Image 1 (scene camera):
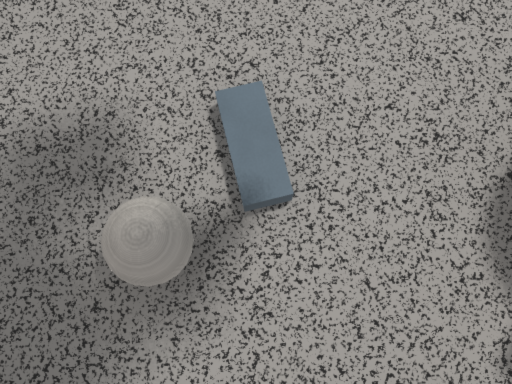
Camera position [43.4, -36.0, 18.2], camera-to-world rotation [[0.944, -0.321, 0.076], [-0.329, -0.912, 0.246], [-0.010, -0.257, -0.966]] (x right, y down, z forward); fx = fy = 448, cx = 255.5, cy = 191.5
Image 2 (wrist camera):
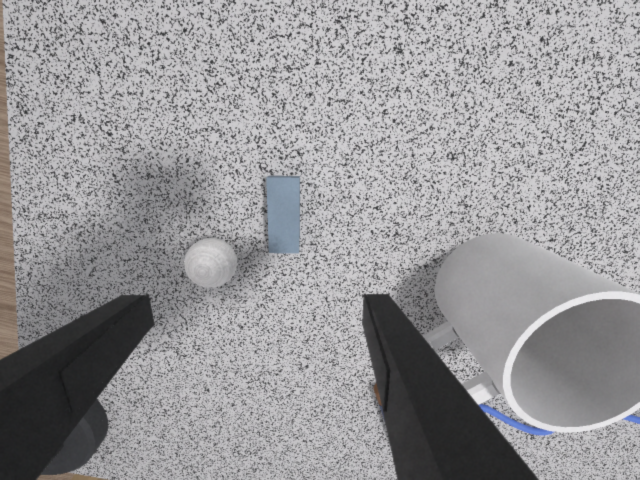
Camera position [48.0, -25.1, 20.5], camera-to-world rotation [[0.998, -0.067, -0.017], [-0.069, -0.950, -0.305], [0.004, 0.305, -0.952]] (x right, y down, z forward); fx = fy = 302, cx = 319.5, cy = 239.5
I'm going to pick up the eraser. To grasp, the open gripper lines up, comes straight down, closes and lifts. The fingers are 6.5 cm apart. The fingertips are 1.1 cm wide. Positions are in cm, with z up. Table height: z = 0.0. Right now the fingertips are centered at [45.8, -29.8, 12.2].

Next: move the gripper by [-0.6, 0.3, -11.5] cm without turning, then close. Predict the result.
It's held firmly, and lifts cleanly.
